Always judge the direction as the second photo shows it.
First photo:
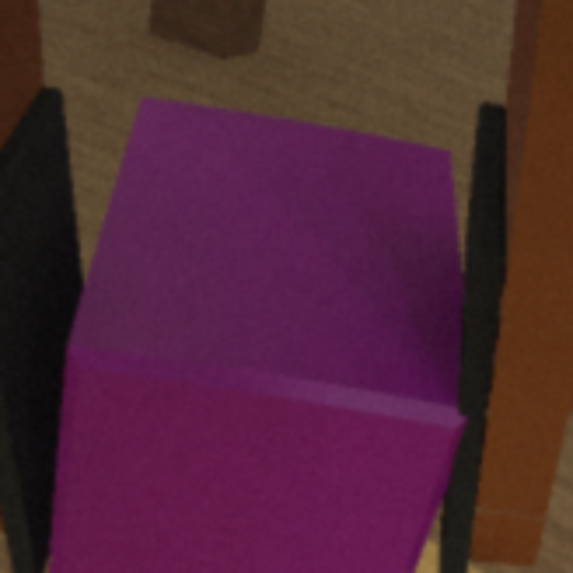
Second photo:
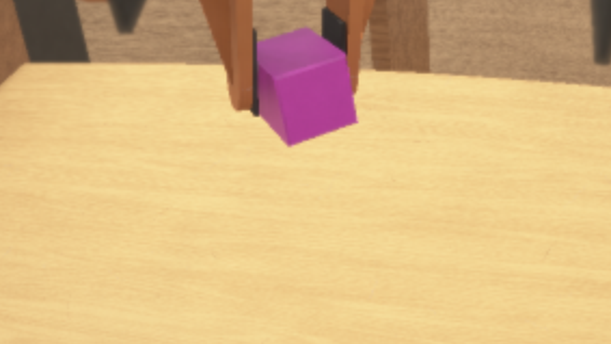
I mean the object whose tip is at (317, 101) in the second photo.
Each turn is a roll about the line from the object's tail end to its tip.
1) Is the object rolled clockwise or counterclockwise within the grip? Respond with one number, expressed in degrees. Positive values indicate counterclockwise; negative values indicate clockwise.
11
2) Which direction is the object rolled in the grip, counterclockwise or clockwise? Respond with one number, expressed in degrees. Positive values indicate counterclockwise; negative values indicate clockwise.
11
